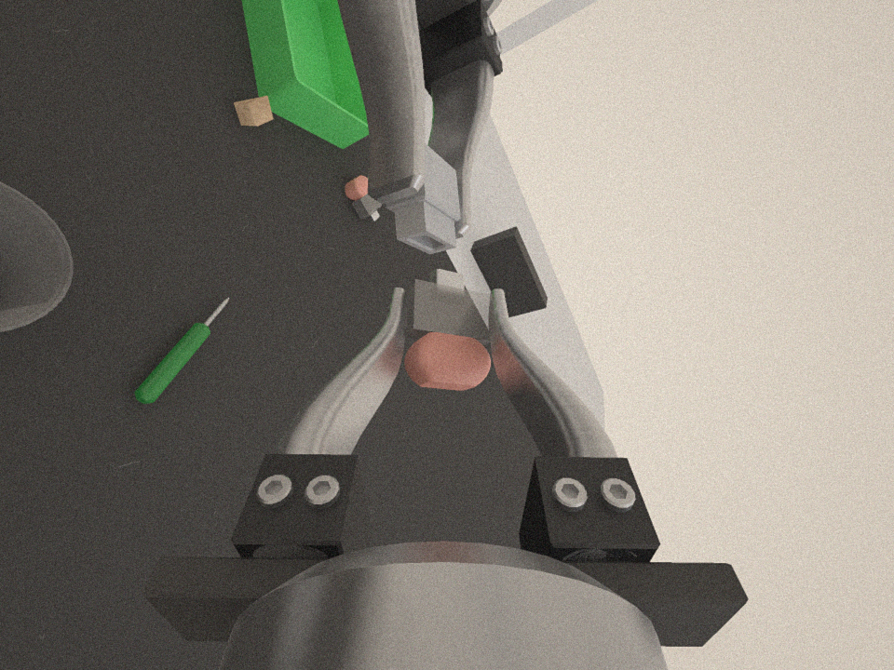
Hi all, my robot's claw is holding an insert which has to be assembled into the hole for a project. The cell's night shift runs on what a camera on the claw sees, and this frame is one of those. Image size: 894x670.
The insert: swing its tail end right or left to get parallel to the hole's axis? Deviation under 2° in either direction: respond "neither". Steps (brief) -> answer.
Tip at (448, 273)
30 mm back along its center line: (447, 360)
If it were straight, that would be at (457, 362)
The difference has a component of 9.3 px left
At about 3.1 px/mm, that's 9.3 / 3.1 = 3.0 mm
Its tail end leans asin(3.0 / 30) = 6° that way, so its tip points right
Final answer: right
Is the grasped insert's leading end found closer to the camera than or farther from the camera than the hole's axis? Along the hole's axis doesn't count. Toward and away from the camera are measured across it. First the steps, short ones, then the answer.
Tip at (448, 273), hole at (428, 243)
Gap along the axis ≈ 1.2 mm
Pushed straight in, it lands at (448, 270)
Its miss has a component of 28.2 px farther from the camera
Scale that way ≈ 0.98 px/mm
Offset = 28.2 / 0.98 = 28.8 mm
Final answer: farther
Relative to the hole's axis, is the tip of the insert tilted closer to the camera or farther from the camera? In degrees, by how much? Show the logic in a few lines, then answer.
If it were straight, the insert would be seen about 75° from end-on
It's seen about 65° from end-on
Its tail end leans 75 - 65 = 10° closer to the camera, so its tip points farther from the camera
Final answer: farther, 10°
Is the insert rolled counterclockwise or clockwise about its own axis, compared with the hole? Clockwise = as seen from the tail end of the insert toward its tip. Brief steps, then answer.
Across its tip, its midline runs from (433, 270) to (463, 276)
Matched to the hole, that would run from (440, 266) to (456, 279)
So it's rolled about 35° counterclockwise
Final answer: counterclockwise
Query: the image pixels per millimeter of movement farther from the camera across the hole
1.2
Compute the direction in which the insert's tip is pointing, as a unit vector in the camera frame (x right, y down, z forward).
[0.01, -0.96, 0.29]
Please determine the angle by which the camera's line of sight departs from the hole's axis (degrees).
71°
